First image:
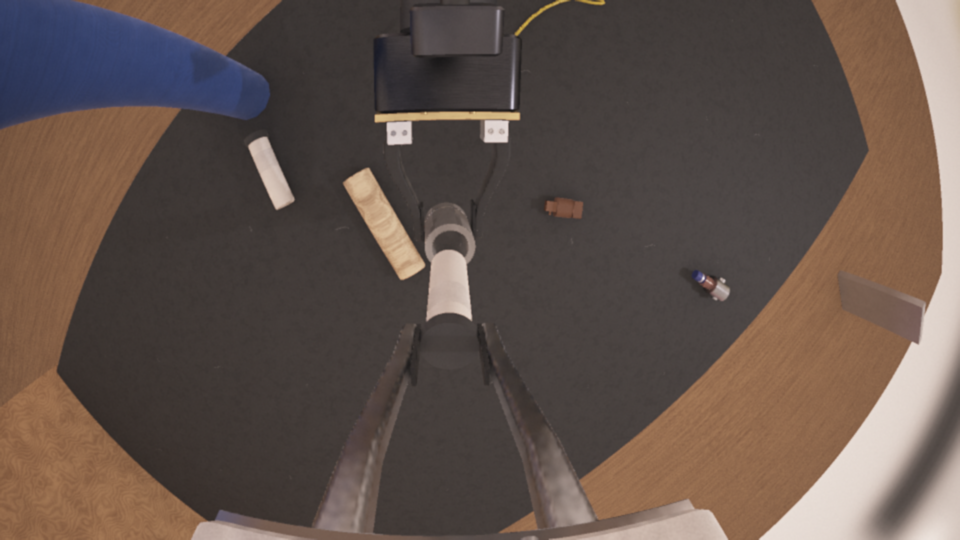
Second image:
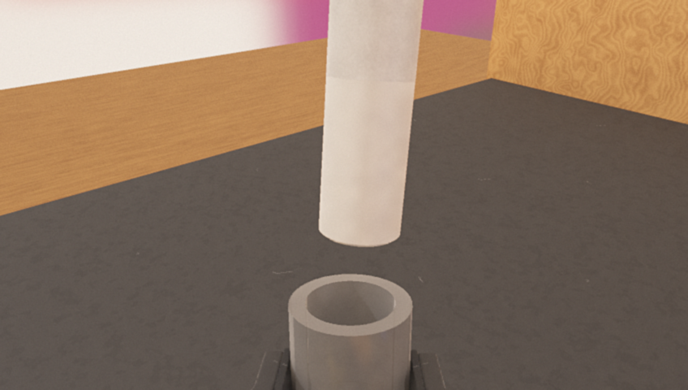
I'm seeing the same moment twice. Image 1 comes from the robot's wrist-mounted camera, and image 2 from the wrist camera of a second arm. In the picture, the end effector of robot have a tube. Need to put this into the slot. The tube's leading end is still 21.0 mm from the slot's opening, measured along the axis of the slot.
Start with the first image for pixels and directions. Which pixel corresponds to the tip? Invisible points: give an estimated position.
[448, 265]
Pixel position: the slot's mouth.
[450, 247]
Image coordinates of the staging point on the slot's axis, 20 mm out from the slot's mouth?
[452, 258]
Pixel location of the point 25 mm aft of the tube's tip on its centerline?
[448, 282]
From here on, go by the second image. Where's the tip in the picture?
[359, 232]
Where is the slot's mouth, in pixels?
[350, 301]
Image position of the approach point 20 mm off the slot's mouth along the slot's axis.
[350, 241]
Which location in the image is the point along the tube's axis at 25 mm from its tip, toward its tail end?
[365, 152]
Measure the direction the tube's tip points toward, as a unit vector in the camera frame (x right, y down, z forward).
[-0.06, 0.96, 0.28]
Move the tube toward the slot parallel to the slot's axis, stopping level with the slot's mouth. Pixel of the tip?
[358, 294]
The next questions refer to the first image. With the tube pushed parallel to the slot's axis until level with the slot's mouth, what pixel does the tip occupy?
[446, 253]
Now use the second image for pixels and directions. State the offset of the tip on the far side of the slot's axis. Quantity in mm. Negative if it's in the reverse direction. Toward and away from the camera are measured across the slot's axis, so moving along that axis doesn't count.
4.4
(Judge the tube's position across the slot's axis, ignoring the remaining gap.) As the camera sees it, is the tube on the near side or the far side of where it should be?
the far side
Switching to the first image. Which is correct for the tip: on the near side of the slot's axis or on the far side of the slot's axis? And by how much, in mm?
Far side, 4.1 mm
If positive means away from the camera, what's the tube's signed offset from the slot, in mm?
+4.1 mm
